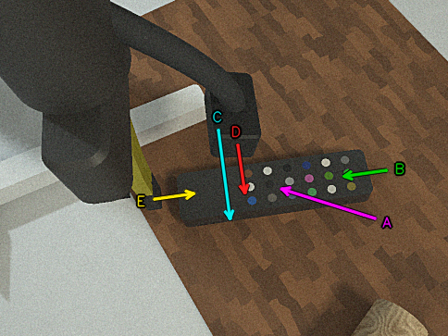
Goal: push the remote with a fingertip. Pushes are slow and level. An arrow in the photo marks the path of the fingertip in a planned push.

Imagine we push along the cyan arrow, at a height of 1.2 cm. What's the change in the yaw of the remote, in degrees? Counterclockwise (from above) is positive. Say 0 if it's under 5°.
33

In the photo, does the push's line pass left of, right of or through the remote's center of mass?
Left of it

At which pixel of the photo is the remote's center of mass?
(274, 187)

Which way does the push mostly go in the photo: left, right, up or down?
down

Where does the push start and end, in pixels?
From (218, 129) to (230, 218)
